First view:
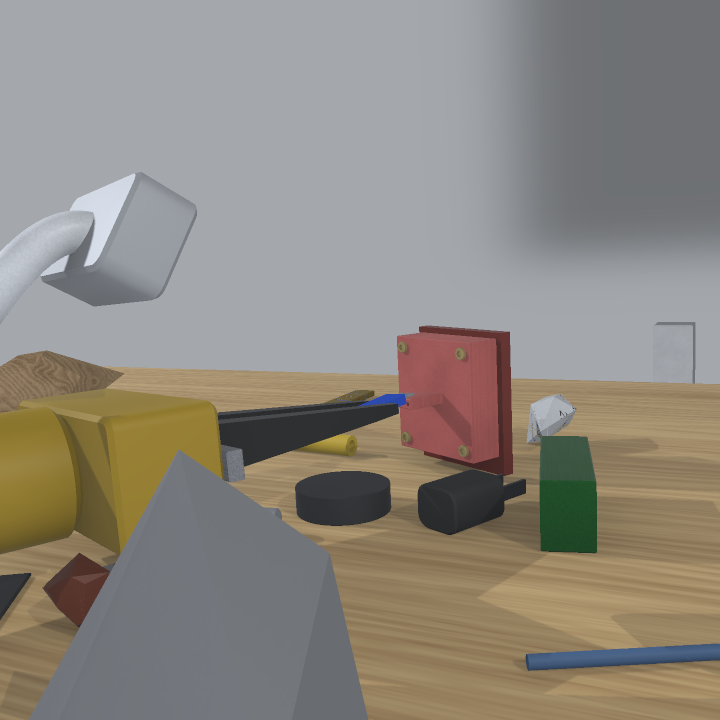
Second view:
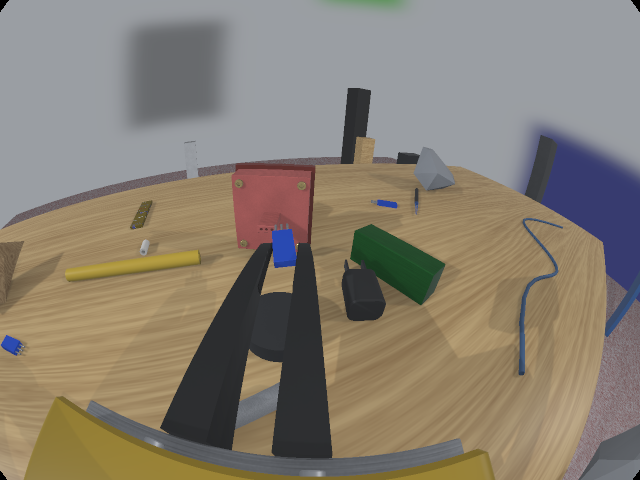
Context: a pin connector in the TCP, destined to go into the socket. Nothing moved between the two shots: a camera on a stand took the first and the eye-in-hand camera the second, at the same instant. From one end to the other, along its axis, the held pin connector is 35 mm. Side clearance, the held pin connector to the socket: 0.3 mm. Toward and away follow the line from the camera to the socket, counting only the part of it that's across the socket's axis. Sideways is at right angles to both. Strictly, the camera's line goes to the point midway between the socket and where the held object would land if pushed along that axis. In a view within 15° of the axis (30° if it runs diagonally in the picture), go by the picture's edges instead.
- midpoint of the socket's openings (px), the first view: (402, 403)
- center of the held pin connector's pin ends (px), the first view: (407, 393)
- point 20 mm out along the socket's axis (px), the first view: (370, 409)
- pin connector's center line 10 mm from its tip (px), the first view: (394, 399)
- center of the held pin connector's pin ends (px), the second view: (281, 224)
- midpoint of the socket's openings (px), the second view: (266, 229)
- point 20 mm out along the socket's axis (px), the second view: (260, 246)
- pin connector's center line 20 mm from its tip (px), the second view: (283, 245)
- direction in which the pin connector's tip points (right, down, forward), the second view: [-0.18, -0.60, 0.77]
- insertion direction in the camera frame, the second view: [0.00, -0.51, 0.86]
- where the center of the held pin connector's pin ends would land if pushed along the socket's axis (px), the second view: (282, 220)
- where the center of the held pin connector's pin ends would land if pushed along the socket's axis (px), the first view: (416, 392)
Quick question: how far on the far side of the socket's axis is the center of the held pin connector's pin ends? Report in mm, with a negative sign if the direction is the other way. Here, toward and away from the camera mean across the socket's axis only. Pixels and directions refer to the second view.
-10
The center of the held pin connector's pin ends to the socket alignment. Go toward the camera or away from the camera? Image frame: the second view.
away
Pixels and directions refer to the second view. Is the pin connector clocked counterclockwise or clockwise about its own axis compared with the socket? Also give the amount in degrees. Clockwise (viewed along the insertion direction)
4° counterclockwise
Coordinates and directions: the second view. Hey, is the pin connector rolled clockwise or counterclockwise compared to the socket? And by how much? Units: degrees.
4° counterclockwise
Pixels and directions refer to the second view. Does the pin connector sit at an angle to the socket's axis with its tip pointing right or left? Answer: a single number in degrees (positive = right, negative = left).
-13
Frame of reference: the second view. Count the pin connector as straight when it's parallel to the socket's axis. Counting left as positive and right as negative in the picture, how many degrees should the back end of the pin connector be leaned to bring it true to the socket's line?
13°
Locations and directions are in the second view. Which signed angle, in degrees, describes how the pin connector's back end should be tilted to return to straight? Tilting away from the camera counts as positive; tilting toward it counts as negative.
-2°
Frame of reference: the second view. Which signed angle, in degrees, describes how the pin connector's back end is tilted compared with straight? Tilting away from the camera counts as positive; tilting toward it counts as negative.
+2°
